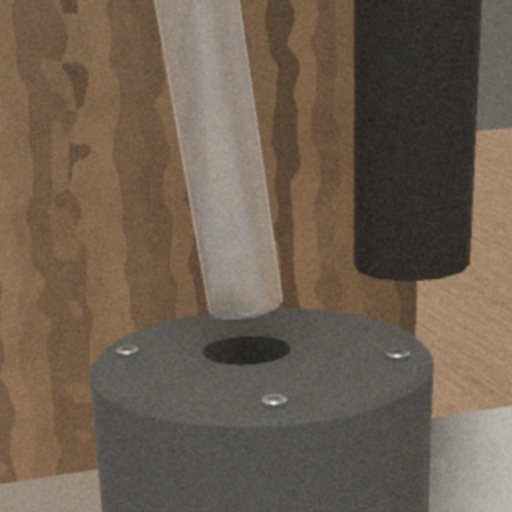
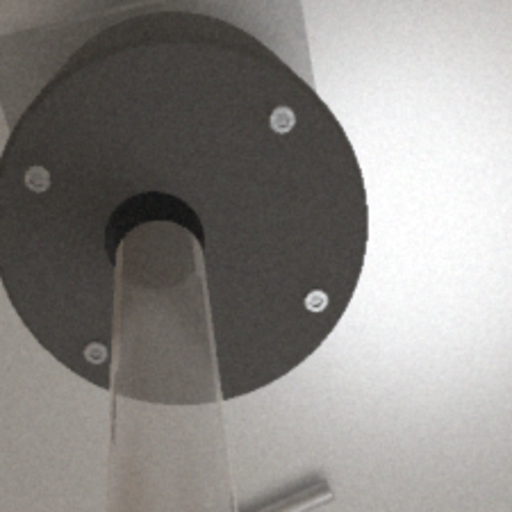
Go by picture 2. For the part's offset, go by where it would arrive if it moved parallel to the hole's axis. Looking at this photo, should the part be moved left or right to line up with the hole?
It should be moved left.
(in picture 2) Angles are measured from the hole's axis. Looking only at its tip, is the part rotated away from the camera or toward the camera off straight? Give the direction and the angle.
Toward the camera, 8°
